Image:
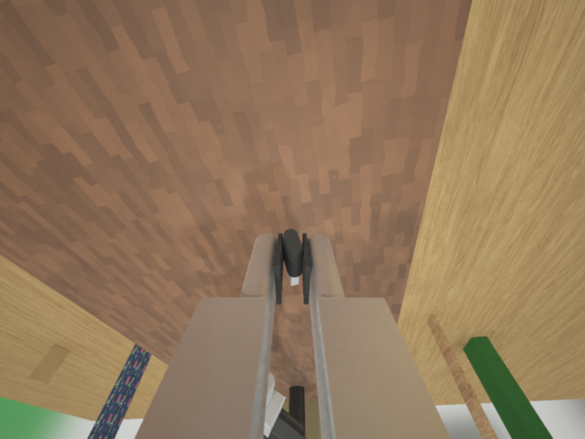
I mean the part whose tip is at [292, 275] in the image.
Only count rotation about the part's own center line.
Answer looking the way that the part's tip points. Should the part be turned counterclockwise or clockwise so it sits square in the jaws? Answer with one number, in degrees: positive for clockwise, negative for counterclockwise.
+16
